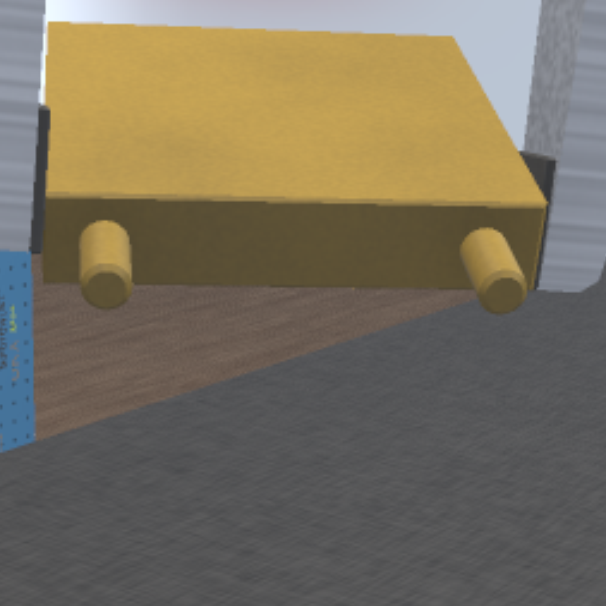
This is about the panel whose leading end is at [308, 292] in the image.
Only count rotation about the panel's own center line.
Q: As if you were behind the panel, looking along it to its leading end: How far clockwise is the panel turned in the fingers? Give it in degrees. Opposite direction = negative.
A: 7
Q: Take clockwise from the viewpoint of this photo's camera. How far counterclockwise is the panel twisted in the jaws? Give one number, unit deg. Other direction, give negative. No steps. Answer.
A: 7
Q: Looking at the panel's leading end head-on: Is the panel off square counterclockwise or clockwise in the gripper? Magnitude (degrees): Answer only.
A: 7 deg counterclockwise
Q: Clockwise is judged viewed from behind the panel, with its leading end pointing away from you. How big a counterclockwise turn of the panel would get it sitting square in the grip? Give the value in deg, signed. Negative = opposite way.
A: 7
